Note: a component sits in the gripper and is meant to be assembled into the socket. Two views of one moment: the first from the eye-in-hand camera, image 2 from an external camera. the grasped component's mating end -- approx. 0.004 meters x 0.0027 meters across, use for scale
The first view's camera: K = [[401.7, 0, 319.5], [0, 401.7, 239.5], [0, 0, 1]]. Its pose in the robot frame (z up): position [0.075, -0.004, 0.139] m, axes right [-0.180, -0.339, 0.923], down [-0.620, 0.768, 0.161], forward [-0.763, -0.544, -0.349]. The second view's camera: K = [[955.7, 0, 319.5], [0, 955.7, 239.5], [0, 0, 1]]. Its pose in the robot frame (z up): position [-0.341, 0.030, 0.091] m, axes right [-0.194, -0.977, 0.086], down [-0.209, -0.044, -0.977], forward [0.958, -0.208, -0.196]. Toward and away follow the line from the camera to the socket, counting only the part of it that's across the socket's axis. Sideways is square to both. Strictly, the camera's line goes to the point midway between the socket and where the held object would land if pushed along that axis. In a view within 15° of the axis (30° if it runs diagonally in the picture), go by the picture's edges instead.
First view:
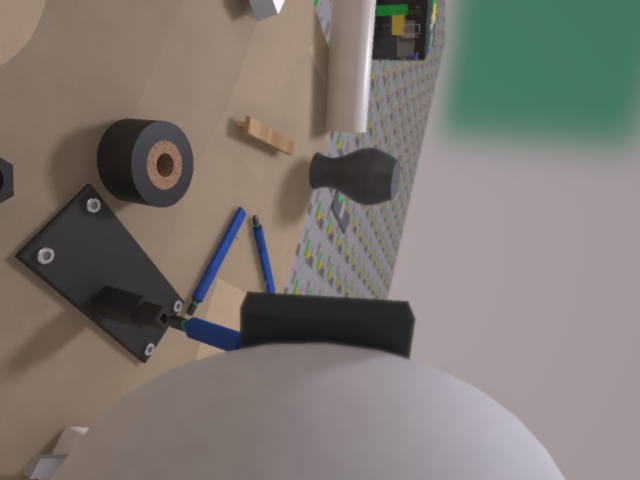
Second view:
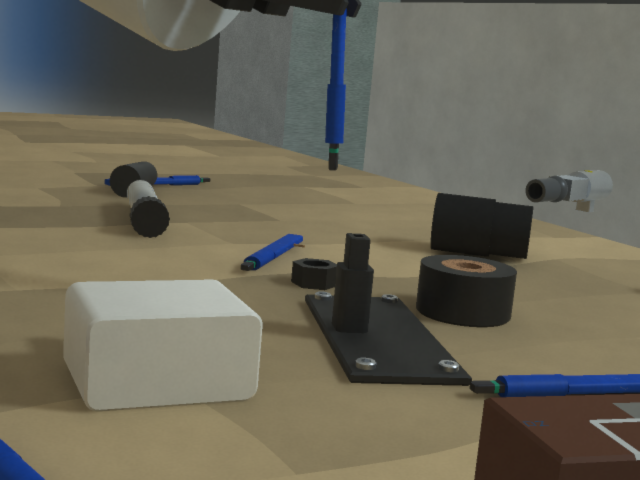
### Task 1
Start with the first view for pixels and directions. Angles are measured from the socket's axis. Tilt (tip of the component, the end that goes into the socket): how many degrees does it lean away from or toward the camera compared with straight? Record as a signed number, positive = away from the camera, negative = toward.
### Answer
1.8°
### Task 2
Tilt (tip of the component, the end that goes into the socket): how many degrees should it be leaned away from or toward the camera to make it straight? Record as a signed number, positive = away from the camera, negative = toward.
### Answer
-1.8°
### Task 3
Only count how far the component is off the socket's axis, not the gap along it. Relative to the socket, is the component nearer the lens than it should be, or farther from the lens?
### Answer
Nearer
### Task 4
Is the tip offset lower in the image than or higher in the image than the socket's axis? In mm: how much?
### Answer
0.0 mm
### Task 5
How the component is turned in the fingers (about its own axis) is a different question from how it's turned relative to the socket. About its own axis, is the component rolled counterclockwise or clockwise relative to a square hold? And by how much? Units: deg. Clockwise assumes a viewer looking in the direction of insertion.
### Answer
Hard to tell from this view: probably between 14.0° clockwise and 20.0° counterclockwise. I'd look again from closer, or from another side.
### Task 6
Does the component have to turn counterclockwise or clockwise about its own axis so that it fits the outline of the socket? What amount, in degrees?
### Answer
Hard to tell from this view: somewhere between 5.0° clockwise and 29.0° counterclockwise. A closer look or another angle would help.
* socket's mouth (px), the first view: (164, 318)
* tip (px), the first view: (170, 320)
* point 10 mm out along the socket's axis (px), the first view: (185, 324)
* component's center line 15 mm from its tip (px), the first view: (207, 332)
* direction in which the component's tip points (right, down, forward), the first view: [-0.90, -0.18, 0.39]
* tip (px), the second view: (333, 170)
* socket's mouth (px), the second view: (358, 235)
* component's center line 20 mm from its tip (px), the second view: (335, 109)
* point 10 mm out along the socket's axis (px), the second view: (361, 204)
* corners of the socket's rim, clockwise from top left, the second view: (352, 234), (361, 234), (364, 237), (355, 236)
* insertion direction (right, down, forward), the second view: [-0.09, 0.98, 0.20]
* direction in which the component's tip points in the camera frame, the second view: [-0.04, 0.98, 0.19]
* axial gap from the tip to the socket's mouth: 18.1 mm
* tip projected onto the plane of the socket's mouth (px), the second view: (328, 223)
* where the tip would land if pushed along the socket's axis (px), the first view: (128, 308)
